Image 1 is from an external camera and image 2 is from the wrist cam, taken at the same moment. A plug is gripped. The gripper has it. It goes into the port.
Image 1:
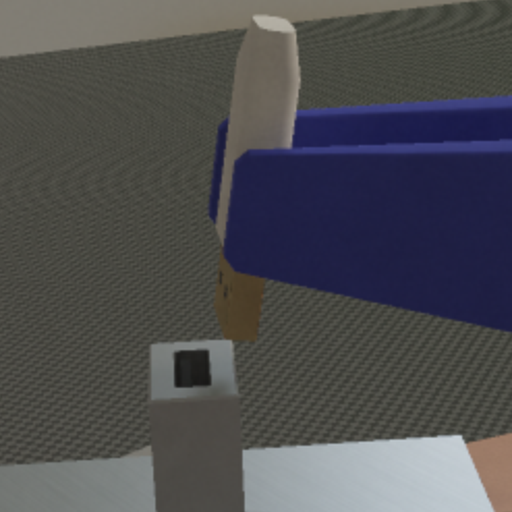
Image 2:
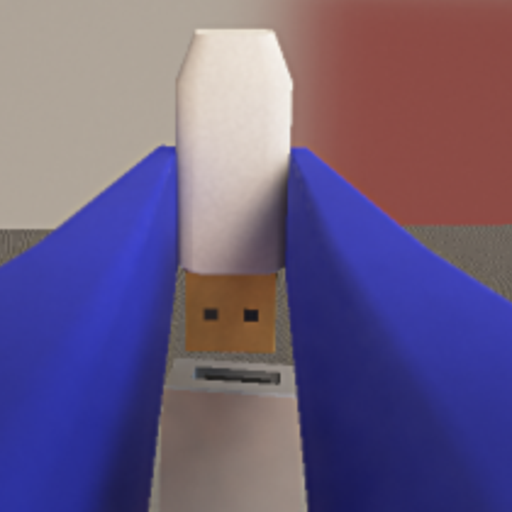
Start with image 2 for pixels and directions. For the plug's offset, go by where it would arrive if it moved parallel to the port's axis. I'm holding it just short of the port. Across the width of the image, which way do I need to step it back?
To the right.
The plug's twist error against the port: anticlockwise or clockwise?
The twist error is anticlockwise.
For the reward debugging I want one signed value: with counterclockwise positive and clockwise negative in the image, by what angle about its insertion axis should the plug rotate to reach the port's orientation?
-5°
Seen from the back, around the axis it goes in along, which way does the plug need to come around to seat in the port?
Clockwise
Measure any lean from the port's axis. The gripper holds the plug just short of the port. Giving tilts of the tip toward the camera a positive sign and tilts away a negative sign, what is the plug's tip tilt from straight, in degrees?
-9°
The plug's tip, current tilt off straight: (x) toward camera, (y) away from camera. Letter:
y
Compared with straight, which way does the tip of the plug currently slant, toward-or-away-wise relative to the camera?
Away from the camera
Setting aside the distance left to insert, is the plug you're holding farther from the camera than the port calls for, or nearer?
Nearer
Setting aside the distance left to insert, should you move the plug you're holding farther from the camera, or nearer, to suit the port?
Farther
